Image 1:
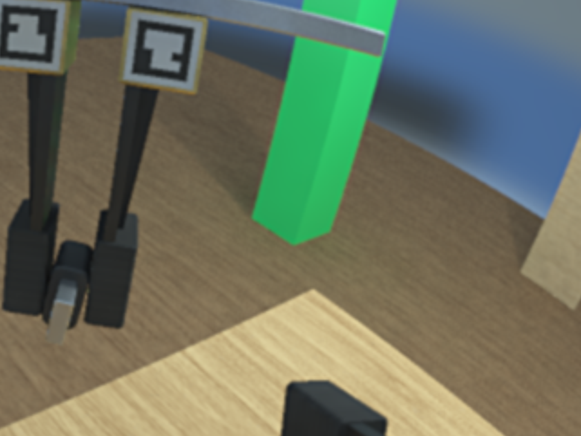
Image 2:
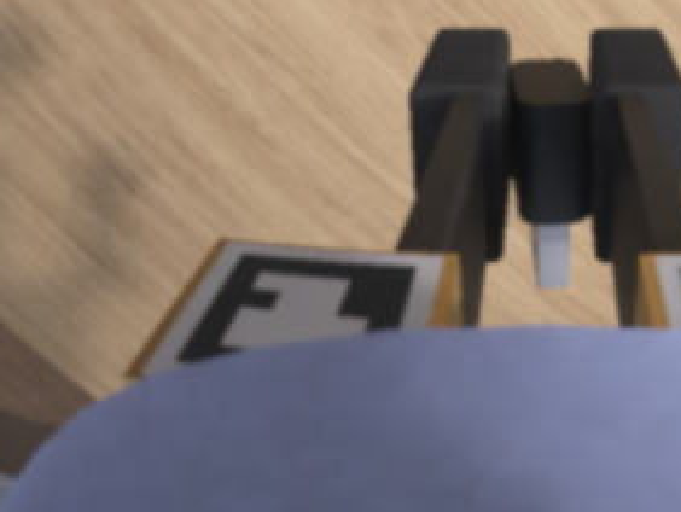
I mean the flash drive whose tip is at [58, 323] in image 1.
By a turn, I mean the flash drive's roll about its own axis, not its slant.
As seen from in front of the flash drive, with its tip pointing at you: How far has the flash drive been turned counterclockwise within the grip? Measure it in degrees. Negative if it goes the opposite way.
-6.3
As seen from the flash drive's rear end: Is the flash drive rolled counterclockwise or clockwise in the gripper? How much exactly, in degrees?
counterclockwise, 6.3 degrees
